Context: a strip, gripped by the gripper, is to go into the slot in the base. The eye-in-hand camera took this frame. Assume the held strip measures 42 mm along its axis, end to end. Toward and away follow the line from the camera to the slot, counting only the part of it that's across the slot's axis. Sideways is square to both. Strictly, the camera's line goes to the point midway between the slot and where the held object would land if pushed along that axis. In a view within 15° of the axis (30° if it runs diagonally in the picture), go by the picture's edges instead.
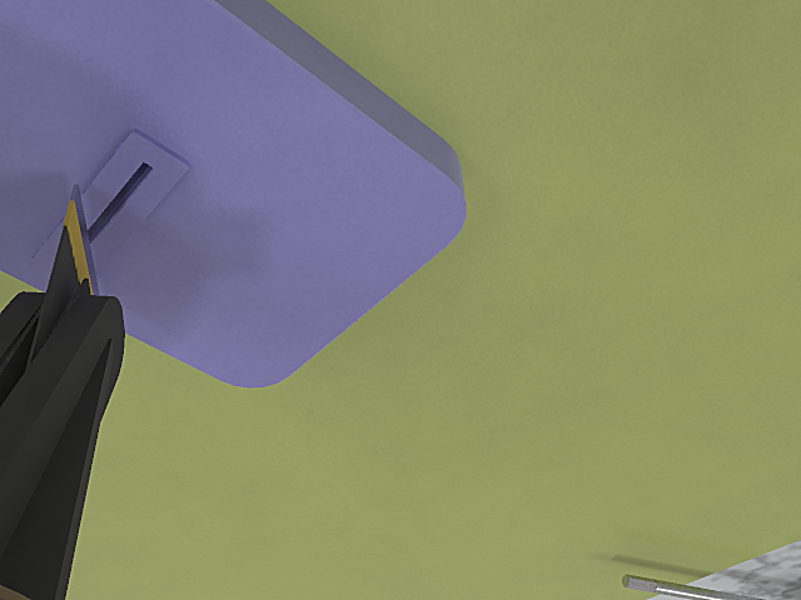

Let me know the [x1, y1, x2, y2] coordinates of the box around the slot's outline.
[61, 163, 152, 267]
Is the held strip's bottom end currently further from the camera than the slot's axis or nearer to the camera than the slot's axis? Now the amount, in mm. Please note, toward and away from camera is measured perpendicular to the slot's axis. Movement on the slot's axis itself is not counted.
6.3 mm further
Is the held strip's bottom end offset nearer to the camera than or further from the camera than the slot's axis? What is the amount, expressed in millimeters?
6.3 mm further
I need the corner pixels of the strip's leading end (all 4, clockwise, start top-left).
[74, 186], [79, 186], [100, 296], [95, 296]
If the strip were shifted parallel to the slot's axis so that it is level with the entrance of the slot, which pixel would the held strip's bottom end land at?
[89, 240]
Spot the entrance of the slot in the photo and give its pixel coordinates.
[105, 218]
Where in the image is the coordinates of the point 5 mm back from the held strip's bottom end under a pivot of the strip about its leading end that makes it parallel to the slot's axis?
[80, 263]
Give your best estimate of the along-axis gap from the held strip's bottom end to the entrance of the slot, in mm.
1.3
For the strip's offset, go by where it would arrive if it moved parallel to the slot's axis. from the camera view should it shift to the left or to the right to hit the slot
to the right
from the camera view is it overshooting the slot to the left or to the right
to the left
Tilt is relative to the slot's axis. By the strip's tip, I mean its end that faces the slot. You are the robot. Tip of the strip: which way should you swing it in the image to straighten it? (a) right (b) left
a
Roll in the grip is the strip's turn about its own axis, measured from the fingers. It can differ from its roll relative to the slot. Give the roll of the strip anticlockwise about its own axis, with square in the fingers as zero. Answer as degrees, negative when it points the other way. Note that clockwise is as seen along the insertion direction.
-4
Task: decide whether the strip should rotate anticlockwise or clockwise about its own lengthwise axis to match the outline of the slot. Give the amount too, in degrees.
34° clockwise
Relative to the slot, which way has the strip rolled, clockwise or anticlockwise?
anticlockwise
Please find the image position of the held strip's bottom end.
[88, 245]
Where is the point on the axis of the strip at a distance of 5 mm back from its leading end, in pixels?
[83, 265]
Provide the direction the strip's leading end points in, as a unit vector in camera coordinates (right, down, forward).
[-0.08, -0.74, 0.66]
